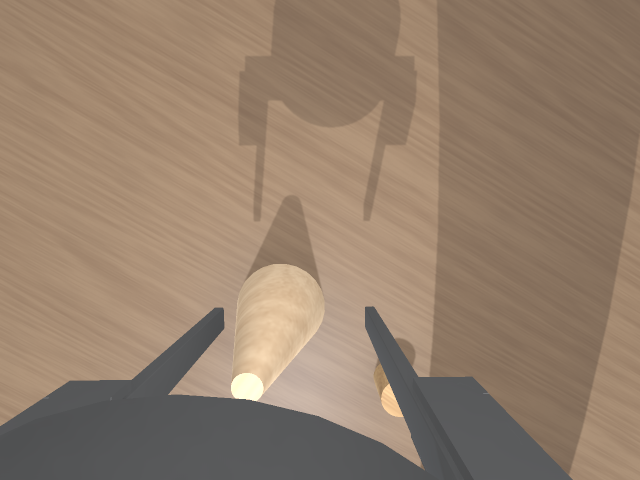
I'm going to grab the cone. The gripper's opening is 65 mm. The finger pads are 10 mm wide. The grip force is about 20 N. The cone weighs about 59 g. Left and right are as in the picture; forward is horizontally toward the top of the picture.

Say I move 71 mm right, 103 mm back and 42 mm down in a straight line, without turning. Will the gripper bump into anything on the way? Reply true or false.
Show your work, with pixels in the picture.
Path of the gripper's tip: (294, 317) to (406, 438)
Height above the table: 56 mm to 15 mm
After 9 mm, a finger hits the cone at (236, 339).
Answer: true
